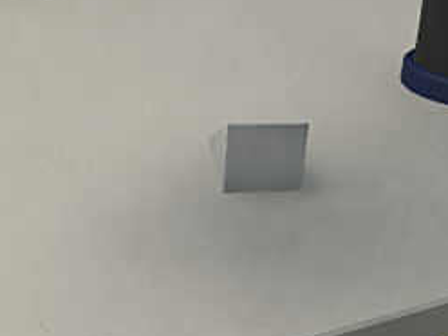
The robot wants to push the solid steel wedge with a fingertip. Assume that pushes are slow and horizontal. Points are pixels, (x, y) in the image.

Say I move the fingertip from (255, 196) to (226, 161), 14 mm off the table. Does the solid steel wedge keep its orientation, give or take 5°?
No
